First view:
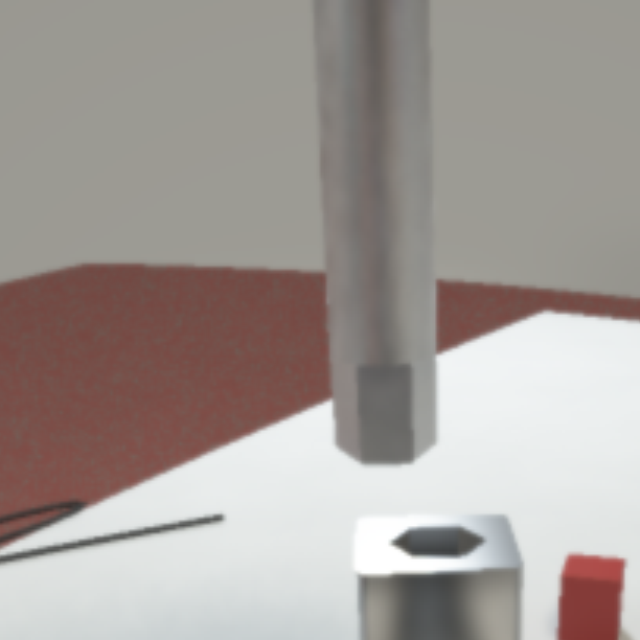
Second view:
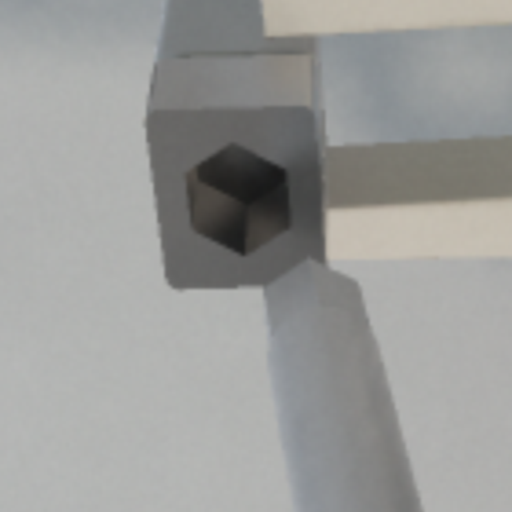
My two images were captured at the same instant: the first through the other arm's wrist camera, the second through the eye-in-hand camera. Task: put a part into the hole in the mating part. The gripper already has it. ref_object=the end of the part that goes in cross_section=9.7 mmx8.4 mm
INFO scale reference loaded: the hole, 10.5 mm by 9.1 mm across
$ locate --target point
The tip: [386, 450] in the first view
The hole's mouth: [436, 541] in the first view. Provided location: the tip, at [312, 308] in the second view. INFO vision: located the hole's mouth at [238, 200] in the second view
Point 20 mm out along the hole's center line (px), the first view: [433, 350]
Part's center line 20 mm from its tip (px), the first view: [379, 241]
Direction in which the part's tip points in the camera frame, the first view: [0.03, 0.86, 0.51]
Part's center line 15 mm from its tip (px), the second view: [330, 389]
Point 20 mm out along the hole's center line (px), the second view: [231, 298]
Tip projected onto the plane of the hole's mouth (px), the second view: [312, 250]
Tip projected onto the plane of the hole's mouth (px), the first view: [390, 566]

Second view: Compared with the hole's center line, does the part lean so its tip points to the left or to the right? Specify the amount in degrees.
5.9 deg left

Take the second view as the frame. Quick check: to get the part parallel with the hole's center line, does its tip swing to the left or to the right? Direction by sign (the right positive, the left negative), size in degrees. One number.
5.9

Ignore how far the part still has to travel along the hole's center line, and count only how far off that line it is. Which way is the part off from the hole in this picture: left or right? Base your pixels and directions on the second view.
right

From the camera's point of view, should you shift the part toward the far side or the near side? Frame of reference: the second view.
The near side

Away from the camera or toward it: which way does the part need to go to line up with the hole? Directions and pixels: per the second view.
toward
